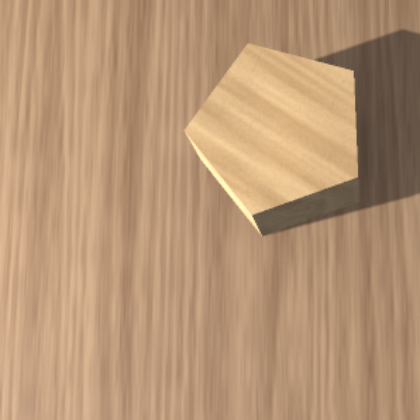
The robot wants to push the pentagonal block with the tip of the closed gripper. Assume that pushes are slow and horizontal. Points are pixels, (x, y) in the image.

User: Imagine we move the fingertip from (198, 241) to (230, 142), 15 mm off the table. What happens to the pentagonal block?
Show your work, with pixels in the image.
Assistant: In the image, it goes mostly up.
The center of mass is at (283, 141). Projected to the push's height, it's at (281, 136).
The push's line passes left of the center of mass.
Pushing up, left of the center of mass, turns it clockwise.
Answer: It slides, and turns clockwise by about 25° (seen from above).
